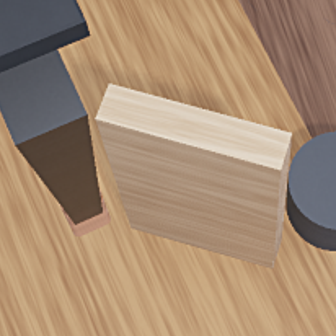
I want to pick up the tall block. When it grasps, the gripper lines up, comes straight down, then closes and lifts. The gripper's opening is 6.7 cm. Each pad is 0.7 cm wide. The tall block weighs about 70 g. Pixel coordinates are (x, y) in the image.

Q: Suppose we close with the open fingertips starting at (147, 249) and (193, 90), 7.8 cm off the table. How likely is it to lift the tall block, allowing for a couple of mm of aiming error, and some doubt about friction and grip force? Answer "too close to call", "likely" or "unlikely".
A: likely
